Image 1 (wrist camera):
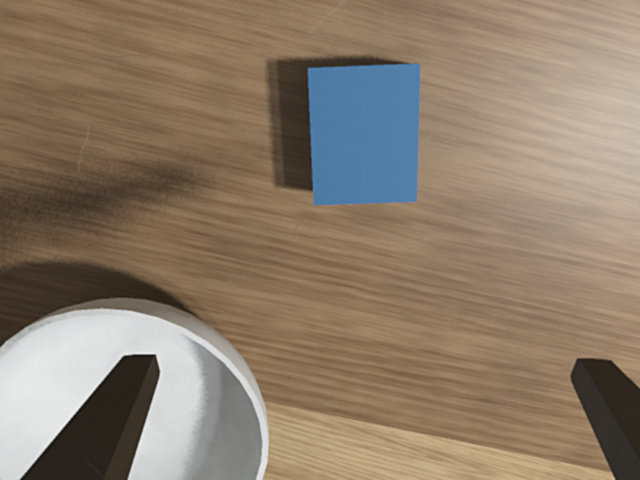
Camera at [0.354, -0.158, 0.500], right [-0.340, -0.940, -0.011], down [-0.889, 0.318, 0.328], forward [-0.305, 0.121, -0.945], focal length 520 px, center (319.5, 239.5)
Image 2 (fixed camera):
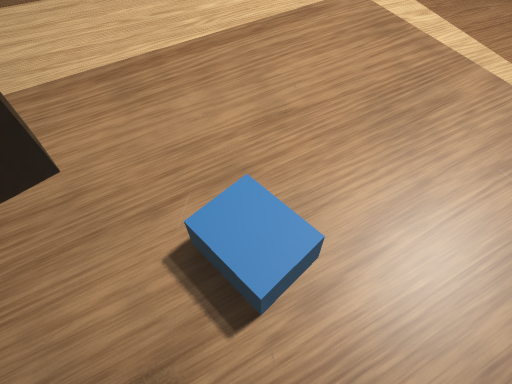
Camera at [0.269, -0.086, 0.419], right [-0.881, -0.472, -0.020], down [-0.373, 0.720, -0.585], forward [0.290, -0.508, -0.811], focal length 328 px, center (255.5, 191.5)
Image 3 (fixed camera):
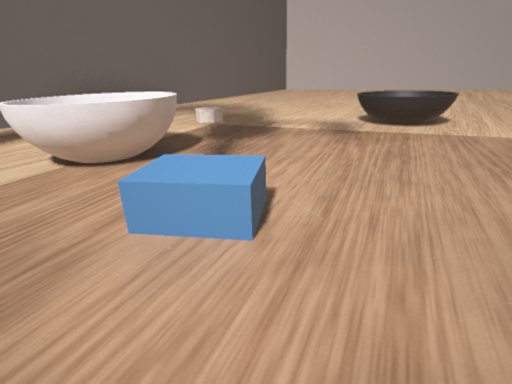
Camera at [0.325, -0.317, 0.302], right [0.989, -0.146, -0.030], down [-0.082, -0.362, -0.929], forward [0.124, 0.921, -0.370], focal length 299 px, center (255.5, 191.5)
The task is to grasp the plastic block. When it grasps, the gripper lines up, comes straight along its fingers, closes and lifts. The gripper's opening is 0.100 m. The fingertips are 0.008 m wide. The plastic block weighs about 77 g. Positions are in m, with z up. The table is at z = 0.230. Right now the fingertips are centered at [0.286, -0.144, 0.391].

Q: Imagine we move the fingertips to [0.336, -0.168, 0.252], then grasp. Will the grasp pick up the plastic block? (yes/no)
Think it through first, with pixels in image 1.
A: Open fingertips: [249, 92] and [467, 93]
Their height above the table: 0.022 m
Way in: clear.
The fingers overlap it by 0.007 m from their tips.
Width at the pads: 0.049 m
Once gripped, the pads press on it head-on.
Weight: about 77 g
Center of mass: [362, 133]
The pads can hold that.
Answer: yes
